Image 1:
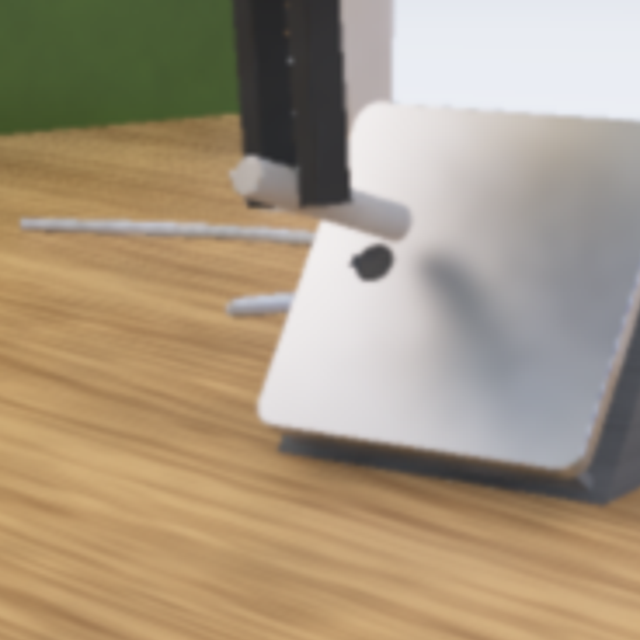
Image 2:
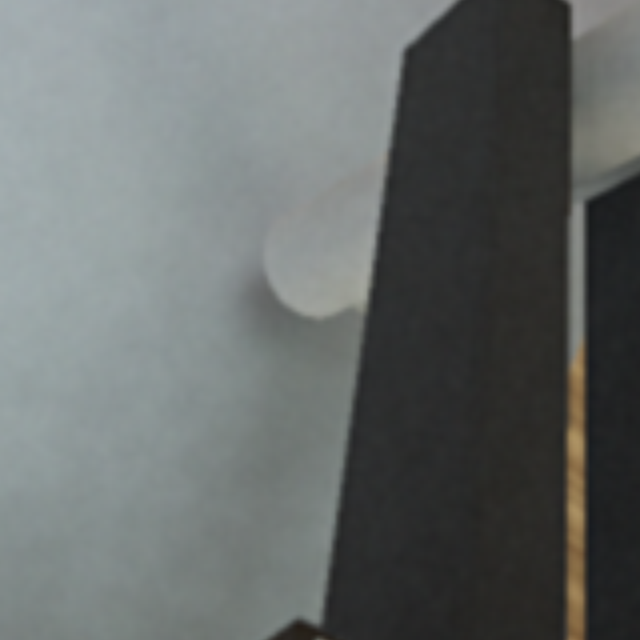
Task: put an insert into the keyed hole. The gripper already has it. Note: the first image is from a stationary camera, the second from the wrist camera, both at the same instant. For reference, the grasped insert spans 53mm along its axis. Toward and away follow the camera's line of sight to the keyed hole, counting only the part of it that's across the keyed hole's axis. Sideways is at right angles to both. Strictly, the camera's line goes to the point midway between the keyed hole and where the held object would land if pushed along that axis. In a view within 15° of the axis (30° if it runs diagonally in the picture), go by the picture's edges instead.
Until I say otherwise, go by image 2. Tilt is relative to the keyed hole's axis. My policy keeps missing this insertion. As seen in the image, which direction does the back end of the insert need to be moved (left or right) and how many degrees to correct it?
Left, 20 degrees
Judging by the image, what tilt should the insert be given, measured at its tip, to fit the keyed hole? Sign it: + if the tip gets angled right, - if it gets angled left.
20°
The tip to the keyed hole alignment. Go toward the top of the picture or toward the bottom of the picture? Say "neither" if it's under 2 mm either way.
Up
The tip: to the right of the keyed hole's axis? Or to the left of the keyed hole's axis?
Left
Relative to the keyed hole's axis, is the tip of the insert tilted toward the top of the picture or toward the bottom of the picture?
Down
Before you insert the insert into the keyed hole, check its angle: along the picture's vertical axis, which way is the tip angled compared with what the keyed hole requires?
Down
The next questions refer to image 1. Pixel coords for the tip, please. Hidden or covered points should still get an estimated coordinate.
(399, 223)
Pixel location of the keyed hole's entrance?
(374, 262)
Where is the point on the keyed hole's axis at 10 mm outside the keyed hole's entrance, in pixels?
(357, 244)
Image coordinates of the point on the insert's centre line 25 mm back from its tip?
(328, 201)
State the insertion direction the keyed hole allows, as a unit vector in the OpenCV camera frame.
[0.47, 0.31, 0.83]
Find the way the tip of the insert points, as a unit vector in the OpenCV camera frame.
[0.73, 0.08, 0.68]
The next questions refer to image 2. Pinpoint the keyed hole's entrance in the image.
(403, 251)
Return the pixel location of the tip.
(308, 265)
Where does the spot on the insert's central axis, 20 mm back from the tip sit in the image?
(449, 185)
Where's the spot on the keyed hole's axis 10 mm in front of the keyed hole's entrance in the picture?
(434, 229)
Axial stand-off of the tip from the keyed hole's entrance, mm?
9 mm
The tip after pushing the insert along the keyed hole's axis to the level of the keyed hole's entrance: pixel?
(286, 282)
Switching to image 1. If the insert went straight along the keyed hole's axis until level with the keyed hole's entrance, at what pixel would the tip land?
(412, 239)
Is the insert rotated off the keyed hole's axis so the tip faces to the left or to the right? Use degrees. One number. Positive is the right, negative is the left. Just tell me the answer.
22
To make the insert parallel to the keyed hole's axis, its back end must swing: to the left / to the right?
Right
